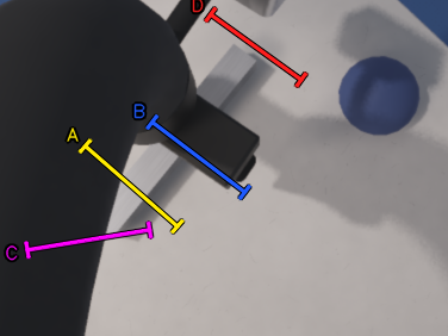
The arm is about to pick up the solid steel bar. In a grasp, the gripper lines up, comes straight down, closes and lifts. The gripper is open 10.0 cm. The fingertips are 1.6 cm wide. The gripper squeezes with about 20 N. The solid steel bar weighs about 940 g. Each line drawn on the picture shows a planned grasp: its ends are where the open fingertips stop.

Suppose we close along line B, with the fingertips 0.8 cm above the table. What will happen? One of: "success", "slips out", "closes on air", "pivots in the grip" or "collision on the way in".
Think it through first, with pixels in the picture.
Open fingertips: (152, 122) and (244, 192)
Way in: clear.
The fingers overlap it by 1.8 cm from their tips.
Width at the pads: 2.4 cm
Once gripped, the pads press on it head-on.
Weight: about 940 g
Center of mass: (177, 139), 0.1 cm horizontally from the middle of where it's gripped
The pads can hold that.
Answer: success
